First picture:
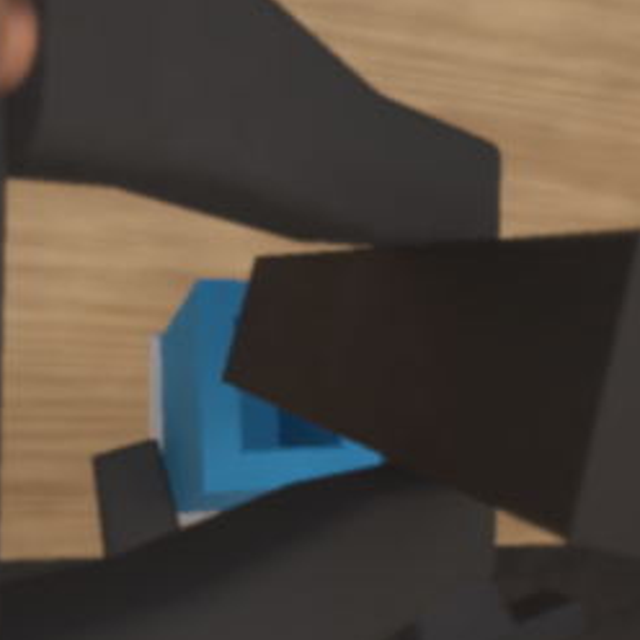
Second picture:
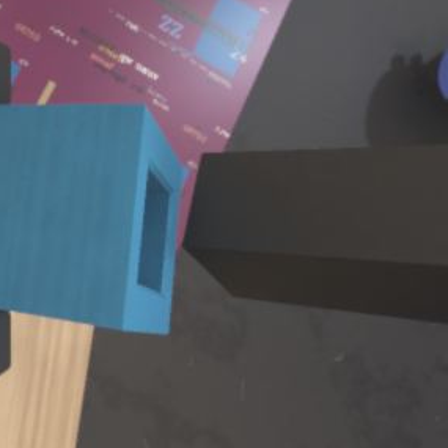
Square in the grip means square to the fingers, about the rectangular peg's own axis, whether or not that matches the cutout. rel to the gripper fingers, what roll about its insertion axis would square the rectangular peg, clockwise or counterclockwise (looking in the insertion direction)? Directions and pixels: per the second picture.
counterclockwise
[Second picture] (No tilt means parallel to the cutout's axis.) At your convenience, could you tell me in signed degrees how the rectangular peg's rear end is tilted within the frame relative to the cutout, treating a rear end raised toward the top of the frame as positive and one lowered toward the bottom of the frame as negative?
+2°
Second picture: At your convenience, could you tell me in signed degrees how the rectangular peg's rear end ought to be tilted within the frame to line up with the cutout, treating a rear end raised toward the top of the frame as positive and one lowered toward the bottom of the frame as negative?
-2°
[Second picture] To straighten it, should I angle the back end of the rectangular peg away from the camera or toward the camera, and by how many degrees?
Away from the camera, 16 degrees
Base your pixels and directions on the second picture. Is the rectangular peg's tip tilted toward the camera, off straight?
No.
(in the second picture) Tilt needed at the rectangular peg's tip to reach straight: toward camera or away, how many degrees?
Toward, 16°
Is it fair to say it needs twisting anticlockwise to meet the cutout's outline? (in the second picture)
Yes
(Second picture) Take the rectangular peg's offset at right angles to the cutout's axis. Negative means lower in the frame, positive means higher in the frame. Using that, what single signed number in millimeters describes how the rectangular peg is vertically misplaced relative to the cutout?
+1.5 mm
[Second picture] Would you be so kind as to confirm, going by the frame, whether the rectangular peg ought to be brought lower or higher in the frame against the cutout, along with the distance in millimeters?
Lower, 1.5 mm
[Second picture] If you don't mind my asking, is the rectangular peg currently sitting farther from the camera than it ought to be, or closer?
farther
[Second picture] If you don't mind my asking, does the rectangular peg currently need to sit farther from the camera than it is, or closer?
closer
